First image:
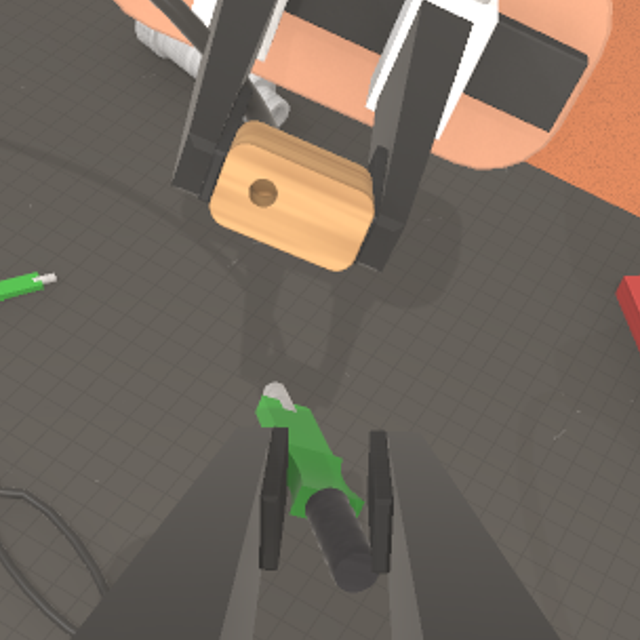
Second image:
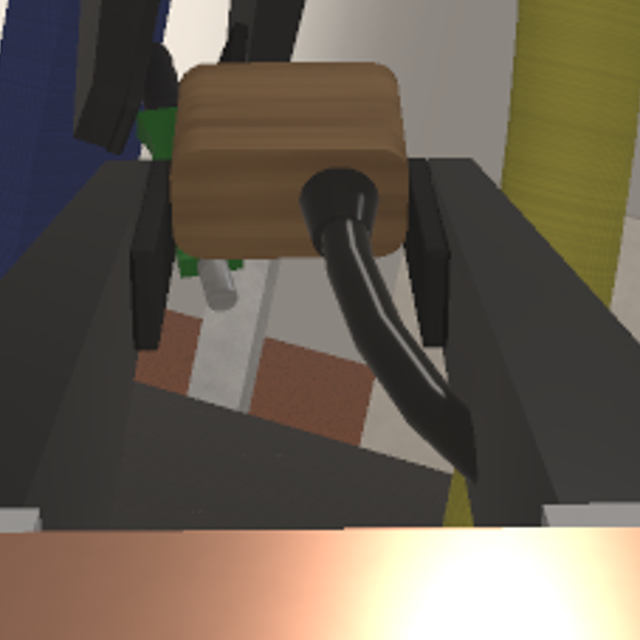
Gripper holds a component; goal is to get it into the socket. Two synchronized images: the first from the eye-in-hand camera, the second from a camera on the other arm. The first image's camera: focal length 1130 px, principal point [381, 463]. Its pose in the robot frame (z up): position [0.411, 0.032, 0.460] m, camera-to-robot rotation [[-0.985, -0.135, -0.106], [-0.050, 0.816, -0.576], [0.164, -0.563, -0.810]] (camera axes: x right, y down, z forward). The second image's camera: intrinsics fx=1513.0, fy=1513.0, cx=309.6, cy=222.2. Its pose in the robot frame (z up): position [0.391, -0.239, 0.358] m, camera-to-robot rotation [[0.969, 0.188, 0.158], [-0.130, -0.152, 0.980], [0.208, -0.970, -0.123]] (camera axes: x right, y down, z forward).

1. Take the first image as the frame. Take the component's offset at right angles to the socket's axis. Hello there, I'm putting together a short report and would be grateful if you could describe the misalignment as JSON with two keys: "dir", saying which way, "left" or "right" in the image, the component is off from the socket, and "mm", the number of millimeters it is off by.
{"dir": "right", "mm": 6.7}
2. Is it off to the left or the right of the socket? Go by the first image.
right
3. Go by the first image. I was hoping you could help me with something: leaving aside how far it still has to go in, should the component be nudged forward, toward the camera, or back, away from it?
forward
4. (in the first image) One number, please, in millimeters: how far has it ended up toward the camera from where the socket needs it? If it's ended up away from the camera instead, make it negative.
-28.3 mm
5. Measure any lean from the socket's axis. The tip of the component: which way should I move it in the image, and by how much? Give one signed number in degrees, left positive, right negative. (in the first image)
-13.8°
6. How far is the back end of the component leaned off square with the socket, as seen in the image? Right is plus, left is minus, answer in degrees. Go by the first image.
13.8°
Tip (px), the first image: [274, 392]
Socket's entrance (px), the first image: [263, 193]
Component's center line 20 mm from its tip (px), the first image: [302, 453]
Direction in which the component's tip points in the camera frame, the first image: [-0.27, -0.46, 0.85]
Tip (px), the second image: [222, 300]
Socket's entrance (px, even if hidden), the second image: [334, 110]
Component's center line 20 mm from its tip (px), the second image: [190, 191]
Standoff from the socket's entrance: 2.7 mm
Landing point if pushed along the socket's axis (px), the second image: [222, 315]
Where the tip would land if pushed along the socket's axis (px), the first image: [275, 385]
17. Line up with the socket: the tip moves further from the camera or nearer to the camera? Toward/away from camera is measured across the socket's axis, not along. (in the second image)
Nearer
